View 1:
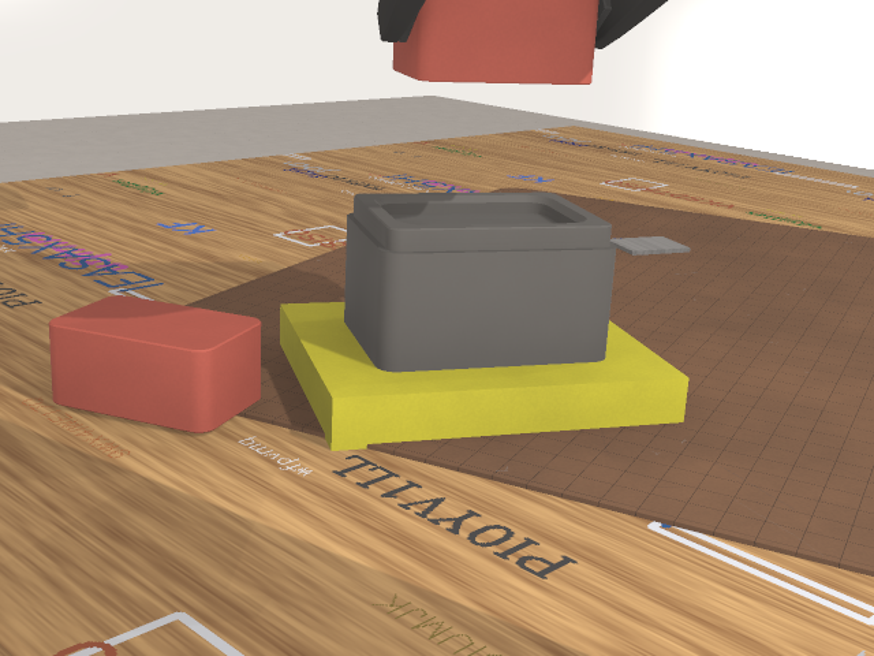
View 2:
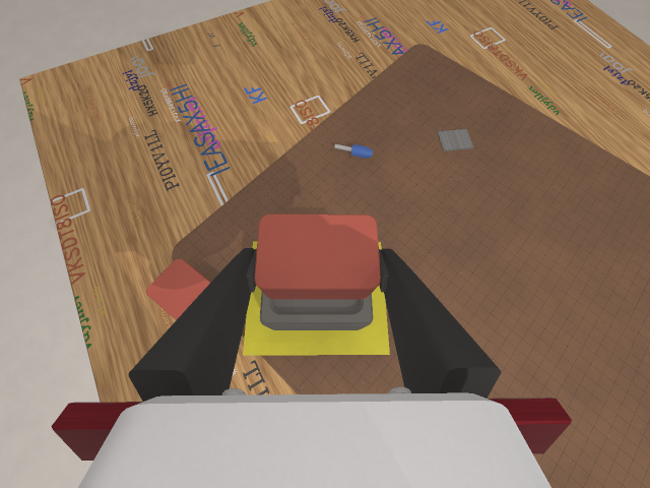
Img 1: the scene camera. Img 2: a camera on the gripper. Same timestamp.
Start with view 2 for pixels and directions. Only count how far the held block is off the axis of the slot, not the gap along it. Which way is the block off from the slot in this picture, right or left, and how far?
Right, 0.8 mm
